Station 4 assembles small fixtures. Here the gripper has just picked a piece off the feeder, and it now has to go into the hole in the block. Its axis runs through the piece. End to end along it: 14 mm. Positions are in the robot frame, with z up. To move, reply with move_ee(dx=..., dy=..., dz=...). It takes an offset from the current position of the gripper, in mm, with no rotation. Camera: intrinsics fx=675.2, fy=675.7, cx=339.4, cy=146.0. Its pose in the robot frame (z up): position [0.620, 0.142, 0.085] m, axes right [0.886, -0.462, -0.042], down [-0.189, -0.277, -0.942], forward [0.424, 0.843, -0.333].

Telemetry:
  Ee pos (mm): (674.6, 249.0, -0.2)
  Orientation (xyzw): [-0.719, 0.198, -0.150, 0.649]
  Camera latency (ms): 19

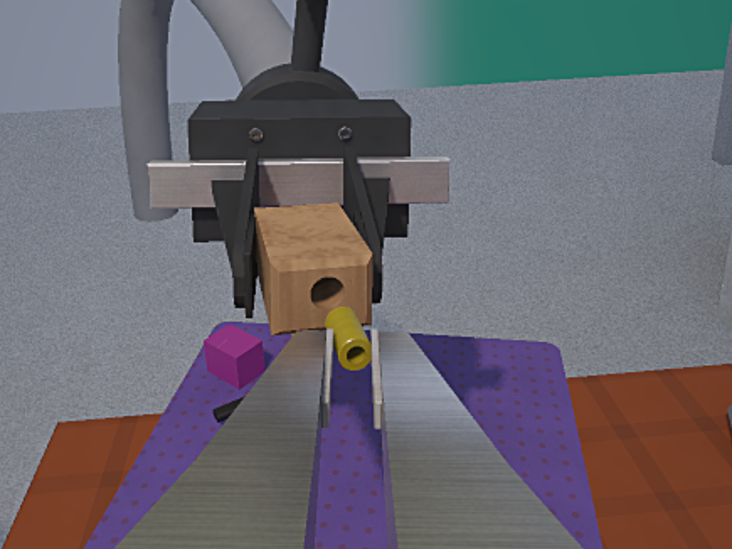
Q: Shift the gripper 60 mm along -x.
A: move_ee(dx=-60.0, dy=0.0, dz=0.0)
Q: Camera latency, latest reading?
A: 19 ms
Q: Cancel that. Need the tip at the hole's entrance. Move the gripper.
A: move_ee(dx=1.8, dy=10.3, dz=1.4)
